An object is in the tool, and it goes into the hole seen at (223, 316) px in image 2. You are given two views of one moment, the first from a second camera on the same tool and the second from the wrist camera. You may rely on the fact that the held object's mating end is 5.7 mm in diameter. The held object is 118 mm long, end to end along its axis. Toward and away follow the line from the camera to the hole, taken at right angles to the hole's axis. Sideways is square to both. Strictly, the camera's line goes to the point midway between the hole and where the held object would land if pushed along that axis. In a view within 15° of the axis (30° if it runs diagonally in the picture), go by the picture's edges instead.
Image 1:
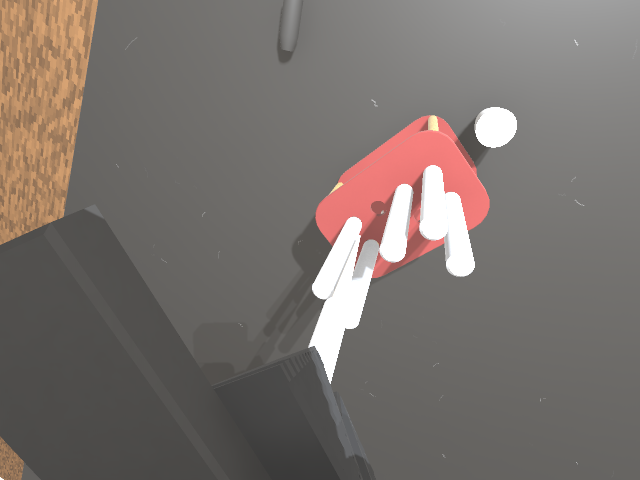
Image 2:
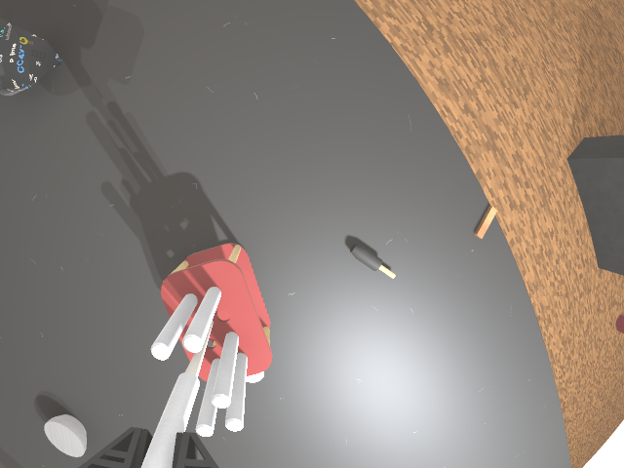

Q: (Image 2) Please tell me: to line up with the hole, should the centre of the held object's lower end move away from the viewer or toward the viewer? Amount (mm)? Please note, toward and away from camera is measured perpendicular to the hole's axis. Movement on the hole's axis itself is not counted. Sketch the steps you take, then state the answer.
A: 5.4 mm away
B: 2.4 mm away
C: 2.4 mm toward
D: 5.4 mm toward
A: Image 2: tip at (212, 321), hole at (223, 316)
Image 1: tip at (359, 236), hole at (378, 208)
Let g be the gap along the axis, d the offset away from image 2's camera, and s the offset to the right in image 2
s ≈ -4.9 mm
In image 2 it looks 4.7 mm out along the axis: 0.41 g + 0.91 d + 0.03 s = 4.7
In image 1 it looks 14.6 mm out along the axis: 0.37 g - 0.26 d - 0.89 s = 14.6
Solving: g = 23.9 mm, d = -5.4 mm
Final answer: A
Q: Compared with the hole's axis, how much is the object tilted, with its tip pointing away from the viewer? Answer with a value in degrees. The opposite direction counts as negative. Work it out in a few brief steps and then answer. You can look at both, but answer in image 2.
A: If it were straight, the object would be seen about 26° from end-on
It's seen about 28° from end-on
Its back end leans 28 - 26 = 2° away from the viewer, so its tip points toward the viewer
Final answer: -2
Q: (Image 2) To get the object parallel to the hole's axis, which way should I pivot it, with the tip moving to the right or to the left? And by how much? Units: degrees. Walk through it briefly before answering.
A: Tip at (212, 321)
50 mm back along its center line: (191, 375)
If it were straight, that would be at (194, 373)
The difference has a component of 2.7 px to the left
At about 2.57 px/mm, that's 2.7 / 2.57 = 1.1 mm
Its back end leans asin(1.1 / 50) = 1° that way, so its tip points to the right
Final answer: 1 deg left
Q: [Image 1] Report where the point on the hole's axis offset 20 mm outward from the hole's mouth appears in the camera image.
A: (372, 223)
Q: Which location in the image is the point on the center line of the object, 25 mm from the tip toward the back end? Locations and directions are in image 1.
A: (350, 263)
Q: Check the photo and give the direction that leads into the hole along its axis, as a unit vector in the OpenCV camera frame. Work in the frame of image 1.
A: [0.26, -0.42, 0.87]
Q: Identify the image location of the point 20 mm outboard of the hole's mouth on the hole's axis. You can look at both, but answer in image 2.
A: (219, 330)
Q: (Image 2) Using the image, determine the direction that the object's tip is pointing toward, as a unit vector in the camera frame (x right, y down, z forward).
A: [-0.11, -0.17, 0.98]
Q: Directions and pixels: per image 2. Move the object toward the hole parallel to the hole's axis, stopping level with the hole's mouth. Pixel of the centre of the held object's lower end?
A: (218, 305)
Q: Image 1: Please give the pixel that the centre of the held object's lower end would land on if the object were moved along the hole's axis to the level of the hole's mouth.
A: (367, 216)
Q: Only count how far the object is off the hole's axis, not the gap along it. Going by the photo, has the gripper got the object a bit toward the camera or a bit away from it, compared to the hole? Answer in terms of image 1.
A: A bit away from the camera, 6.4 mm.
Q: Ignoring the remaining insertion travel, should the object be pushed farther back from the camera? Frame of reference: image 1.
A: No.
